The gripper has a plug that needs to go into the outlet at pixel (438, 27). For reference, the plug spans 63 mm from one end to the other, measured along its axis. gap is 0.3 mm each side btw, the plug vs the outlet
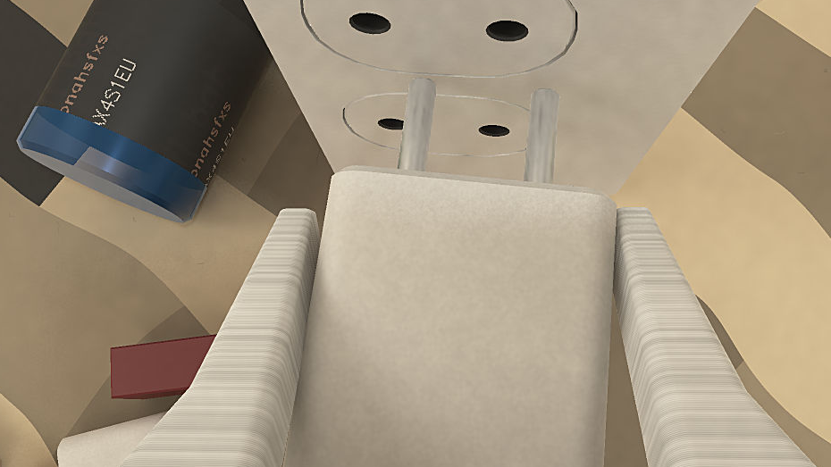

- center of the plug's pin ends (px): [484, 87]
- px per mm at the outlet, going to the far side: 3.6
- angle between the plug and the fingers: 29.6°
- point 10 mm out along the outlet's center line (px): [432, 94]
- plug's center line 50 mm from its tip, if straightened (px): [460, 418]
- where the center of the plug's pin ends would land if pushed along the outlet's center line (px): [484, 75]

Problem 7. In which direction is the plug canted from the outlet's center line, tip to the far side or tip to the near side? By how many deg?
far side, 2.9°

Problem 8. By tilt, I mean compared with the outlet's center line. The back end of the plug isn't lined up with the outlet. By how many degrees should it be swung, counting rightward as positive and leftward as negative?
+2.0°

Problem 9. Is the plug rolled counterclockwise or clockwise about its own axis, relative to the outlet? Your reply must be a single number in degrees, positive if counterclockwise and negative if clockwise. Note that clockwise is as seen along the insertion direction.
0.6

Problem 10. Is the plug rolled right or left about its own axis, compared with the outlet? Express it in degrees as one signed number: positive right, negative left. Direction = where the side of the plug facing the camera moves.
-0.6

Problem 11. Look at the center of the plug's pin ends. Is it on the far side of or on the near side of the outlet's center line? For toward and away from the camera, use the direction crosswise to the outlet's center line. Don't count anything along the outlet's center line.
far side

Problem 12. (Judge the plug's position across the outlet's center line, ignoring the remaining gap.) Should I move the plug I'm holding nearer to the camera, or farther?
I should move it nearer.

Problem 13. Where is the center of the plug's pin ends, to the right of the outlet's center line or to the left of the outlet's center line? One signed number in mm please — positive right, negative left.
7.4

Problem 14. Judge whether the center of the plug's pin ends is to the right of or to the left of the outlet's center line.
right

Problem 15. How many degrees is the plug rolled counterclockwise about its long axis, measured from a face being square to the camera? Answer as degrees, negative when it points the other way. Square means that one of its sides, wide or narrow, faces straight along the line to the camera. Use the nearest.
1.3
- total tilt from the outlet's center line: 3.6°
